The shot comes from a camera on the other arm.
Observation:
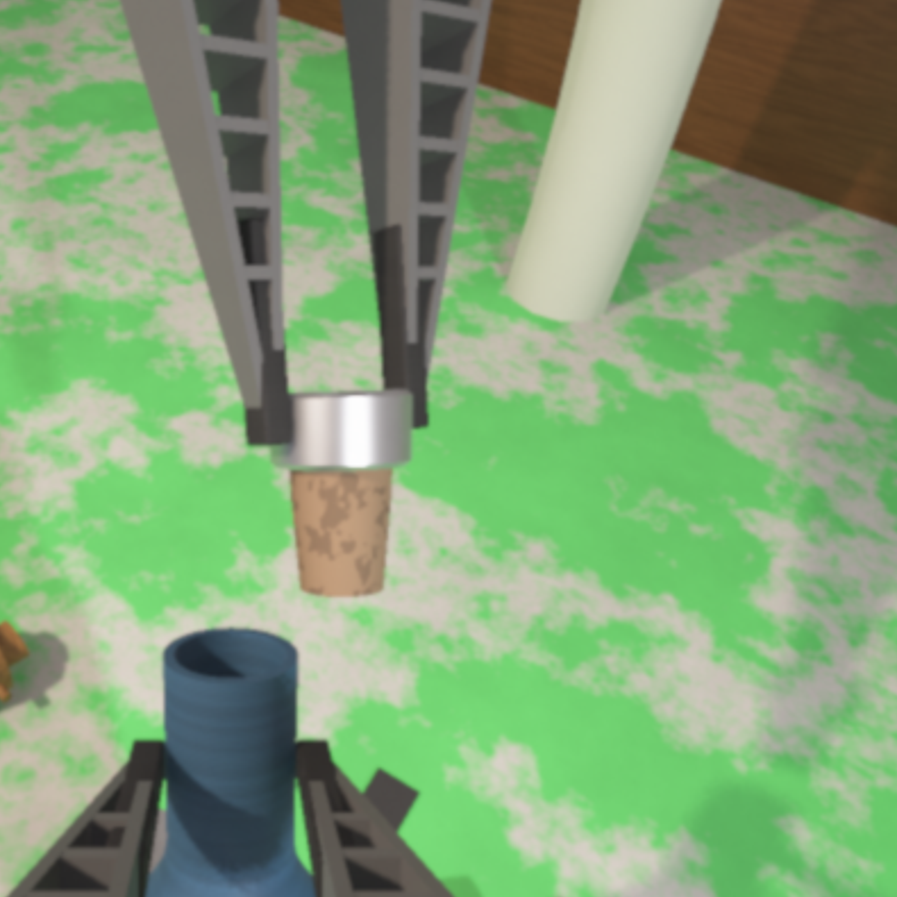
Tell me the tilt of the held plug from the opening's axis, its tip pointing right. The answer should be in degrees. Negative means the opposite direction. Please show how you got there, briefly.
Tip at [341, 587]
30 mm back along its center line: [340, 426]
If it were straight, that would be at [347, 429]
The difference has a component of 5.9 px left
At about 5.58 px/mm, that's 5.9 / 5.58 = 1.1 mm
Its rear end leans asin(1.1 / 30) = 2° that way, so its tip points right
Answer: +2

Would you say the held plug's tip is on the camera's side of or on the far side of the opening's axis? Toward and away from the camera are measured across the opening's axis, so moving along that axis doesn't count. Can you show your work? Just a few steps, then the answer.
Tip at [341, 587], opening at [230, 653]
Gap along the axis ≈ 5.7 mm
Pushed straight in, it lands at [340, 616]
Its miss has a component of 39.8 px away from the camera
Scale that way ≈ 2.16 px/mm
Offset = 39.8 / 2.16 = 18.4 mm
Answer: far side

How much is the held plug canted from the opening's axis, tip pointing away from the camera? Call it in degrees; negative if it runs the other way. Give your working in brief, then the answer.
If it were straight, the held plug would be seen about 70° from end-on
It's seen about 77° from end-on
Its rear end leans 77 - 70 = 7° away from the camera, so its tip points towards the camera
Answer: -7
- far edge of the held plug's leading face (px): [339, 579]
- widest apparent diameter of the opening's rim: 113 px
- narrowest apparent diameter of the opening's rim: 46 px
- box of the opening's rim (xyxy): [174, 631, 287, 677]
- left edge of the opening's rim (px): [174, 651]
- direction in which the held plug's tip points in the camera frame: [0.03, 0.99, 0.15]
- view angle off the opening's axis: 66 degrees
